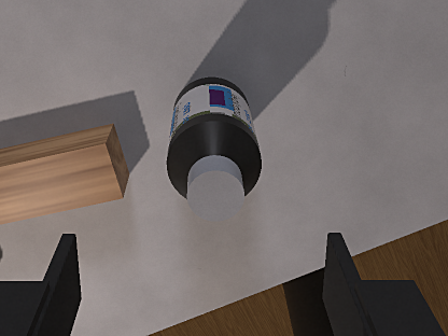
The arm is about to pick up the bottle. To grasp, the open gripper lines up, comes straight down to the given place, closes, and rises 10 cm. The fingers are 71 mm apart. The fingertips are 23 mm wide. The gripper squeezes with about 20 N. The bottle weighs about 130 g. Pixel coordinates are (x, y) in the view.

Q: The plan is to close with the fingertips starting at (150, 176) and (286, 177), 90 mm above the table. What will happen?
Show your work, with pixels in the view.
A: Way in: clear.
The fingers overlap it by 19 mm from their tips.
Width at the pads: 28 mm
Once gripped, the pads press on it head-on.
Weight: about 130 g
Center of mass: (212, 141), 0 mm horizontally from the middle of where it's gripped
The pads can hold that.
Answer: It's held firmly, and lifts cleanly.
